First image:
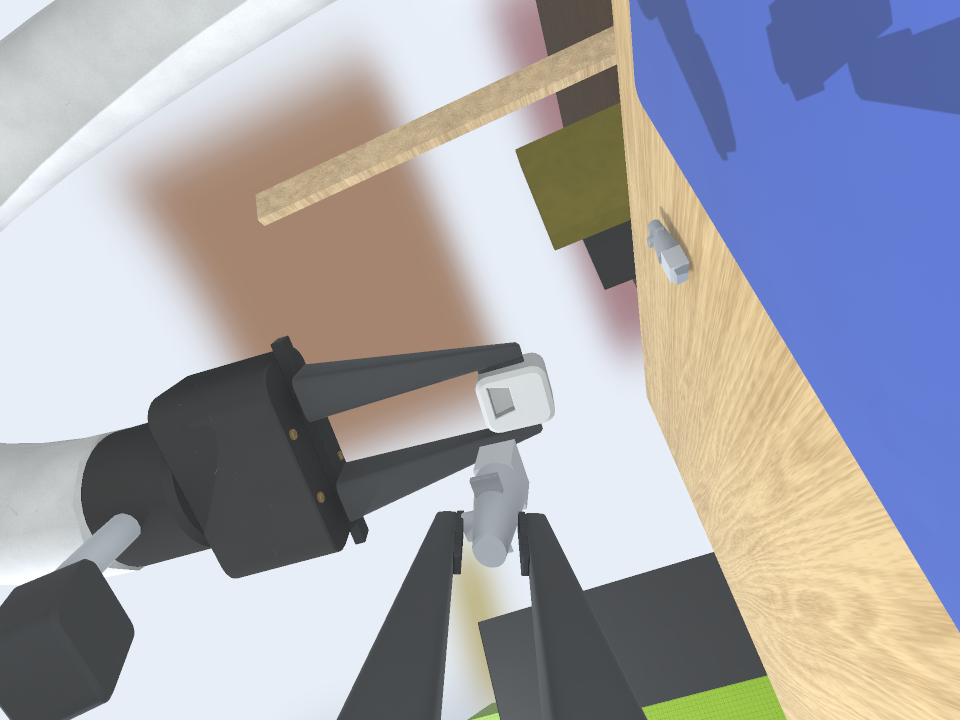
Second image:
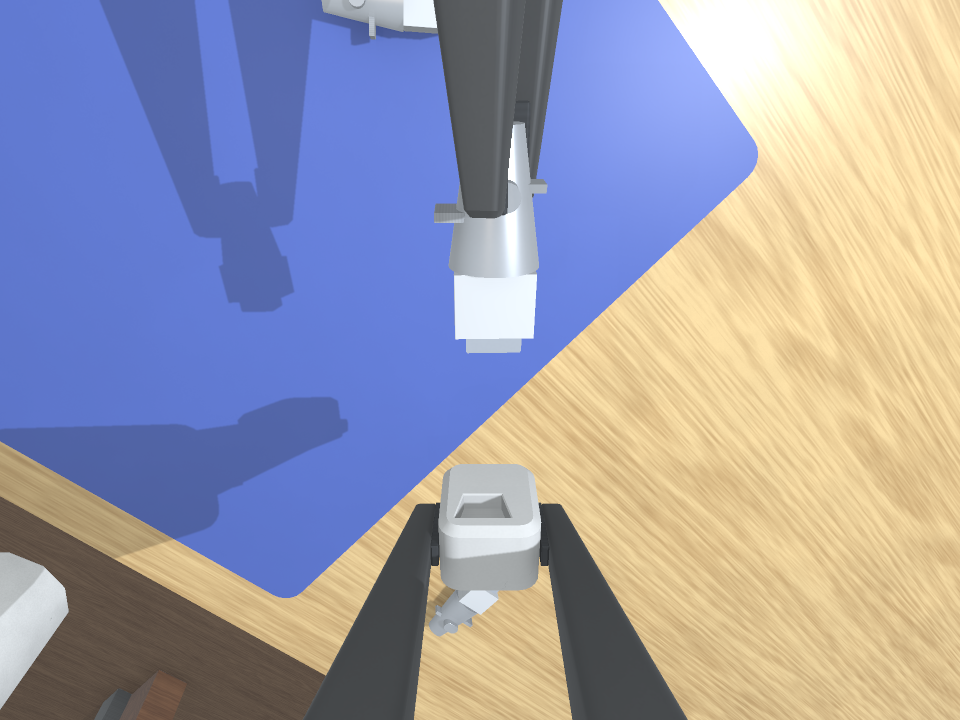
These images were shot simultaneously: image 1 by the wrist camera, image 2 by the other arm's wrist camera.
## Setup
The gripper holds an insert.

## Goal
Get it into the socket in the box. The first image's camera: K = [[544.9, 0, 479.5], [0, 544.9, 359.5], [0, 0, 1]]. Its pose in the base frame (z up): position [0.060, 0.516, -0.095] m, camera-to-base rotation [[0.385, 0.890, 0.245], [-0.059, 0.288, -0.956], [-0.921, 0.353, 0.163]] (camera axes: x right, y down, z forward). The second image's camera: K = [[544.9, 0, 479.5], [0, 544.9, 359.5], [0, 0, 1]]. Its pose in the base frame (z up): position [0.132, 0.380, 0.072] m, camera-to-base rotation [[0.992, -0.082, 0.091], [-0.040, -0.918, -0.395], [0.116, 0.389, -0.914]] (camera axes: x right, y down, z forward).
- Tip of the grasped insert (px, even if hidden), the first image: [505, 457]
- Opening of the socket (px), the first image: [501, 401]
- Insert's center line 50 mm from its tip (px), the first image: [490, 544]
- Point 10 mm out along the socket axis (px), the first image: [501, 410]
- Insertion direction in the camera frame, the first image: [0.06, -0.33, 0.94]
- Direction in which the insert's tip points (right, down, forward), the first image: [0.14, -0.35, 0.93]
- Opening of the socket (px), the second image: [482, 505]
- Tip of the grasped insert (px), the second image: [492, 345]
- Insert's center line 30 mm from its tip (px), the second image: [494, 230]
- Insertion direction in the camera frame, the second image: [0.00, 0.91, 0.41]
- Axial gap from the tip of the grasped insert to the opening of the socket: 49.3 mm
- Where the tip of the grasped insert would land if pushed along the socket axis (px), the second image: [490, 500]
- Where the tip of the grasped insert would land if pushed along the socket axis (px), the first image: [507, 404]

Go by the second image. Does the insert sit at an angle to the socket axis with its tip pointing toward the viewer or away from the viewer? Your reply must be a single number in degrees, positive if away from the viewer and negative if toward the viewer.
4

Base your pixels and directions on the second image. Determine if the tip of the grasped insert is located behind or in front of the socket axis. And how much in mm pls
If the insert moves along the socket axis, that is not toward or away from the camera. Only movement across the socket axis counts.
Behind, 2.3 mm

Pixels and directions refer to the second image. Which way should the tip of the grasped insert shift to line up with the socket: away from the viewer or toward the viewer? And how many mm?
Toward, 2.3 mm

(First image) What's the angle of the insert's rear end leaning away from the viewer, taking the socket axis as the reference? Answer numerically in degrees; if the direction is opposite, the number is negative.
2

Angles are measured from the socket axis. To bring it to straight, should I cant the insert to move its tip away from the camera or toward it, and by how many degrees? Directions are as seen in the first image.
Tip away from the camera, 2°
